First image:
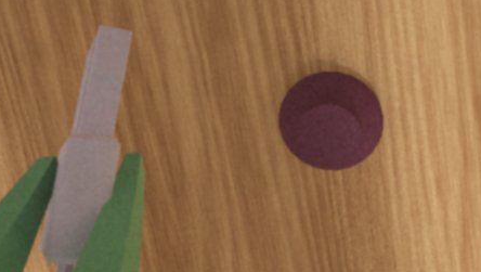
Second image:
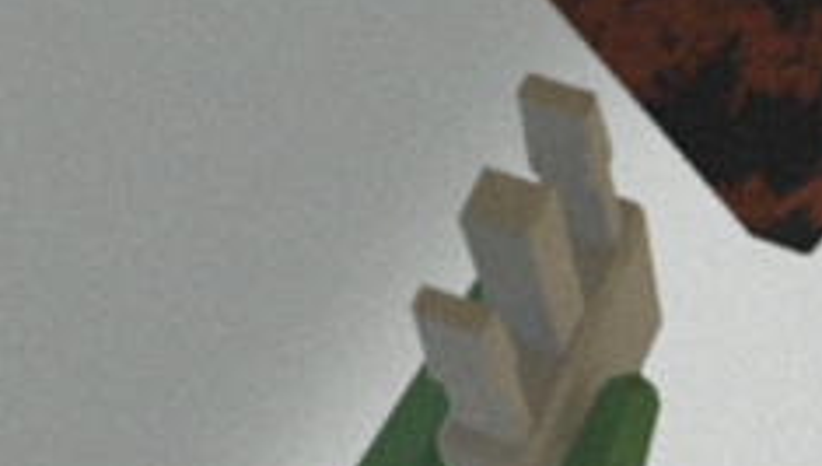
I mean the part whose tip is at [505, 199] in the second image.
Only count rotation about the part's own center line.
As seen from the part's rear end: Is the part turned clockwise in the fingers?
Yes
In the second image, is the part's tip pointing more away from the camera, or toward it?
Toward
